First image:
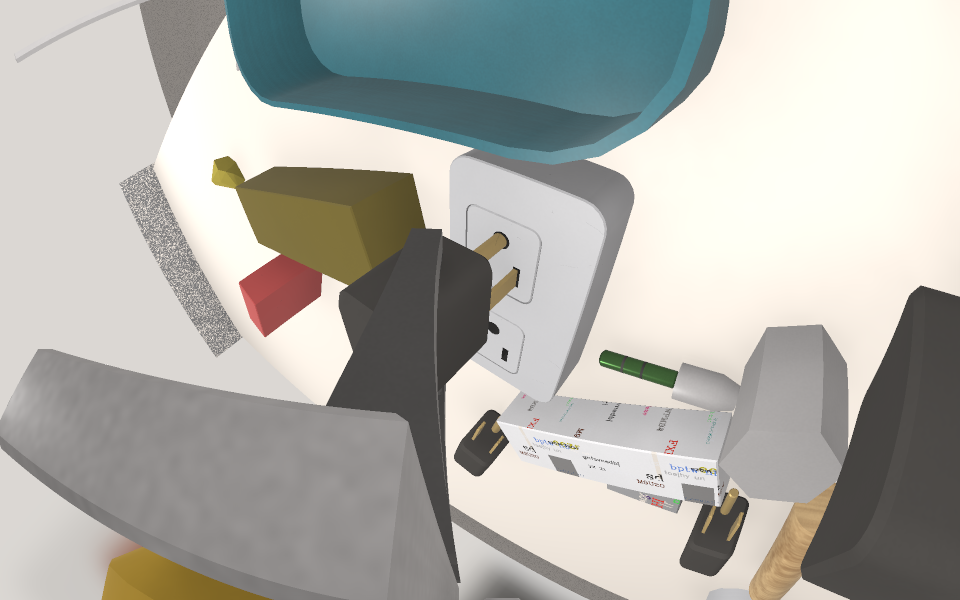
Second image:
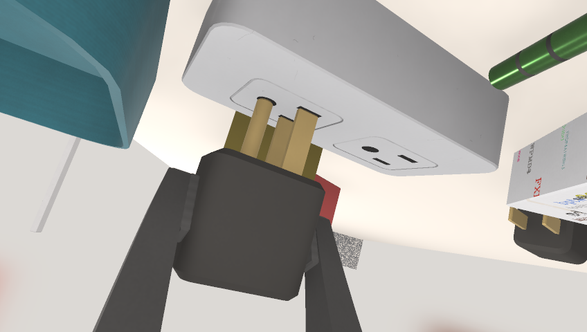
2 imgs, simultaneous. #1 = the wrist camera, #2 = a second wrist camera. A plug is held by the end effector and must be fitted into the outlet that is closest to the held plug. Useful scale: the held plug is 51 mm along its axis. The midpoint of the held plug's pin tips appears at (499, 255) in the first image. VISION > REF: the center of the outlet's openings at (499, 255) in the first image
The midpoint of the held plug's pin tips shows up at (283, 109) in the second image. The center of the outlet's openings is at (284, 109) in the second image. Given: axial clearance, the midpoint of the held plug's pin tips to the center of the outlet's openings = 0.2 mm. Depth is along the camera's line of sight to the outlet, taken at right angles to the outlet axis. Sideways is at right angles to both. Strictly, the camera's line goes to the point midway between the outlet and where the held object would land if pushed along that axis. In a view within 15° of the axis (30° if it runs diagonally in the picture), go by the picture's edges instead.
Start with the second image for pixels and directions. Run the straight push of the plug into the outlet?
Yes. It's lined up and straight, so guide it straight in.
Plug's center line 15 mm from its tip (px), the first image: (468, 281)
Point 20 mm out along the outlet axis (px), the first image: (457, 291)
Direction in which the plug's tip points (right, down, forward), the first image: [0.60, -0.55, 0.58]
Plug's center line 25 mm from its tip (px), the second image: (258, 190)
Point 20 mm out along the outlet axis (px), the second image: (264, 173)
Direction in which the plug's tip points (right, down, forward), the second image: [0.27, -0.94, 0.20]
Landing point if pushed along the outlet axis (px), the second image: (283, 109)
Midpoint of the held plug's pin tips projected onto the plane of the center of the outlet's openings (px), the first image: (499, 254)
